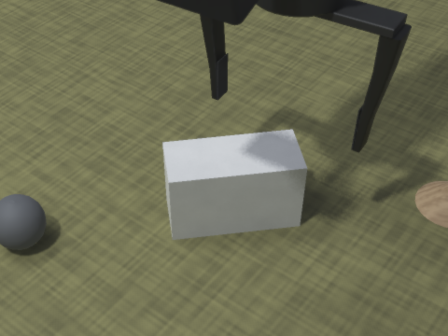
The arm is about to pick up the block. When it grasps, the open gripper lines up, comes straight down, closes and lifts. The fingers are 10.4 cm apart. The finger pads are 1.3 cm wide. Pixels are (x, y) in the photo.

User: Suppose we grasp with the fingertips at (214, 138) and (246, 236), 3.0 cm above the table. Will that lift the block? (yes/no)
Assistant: yes
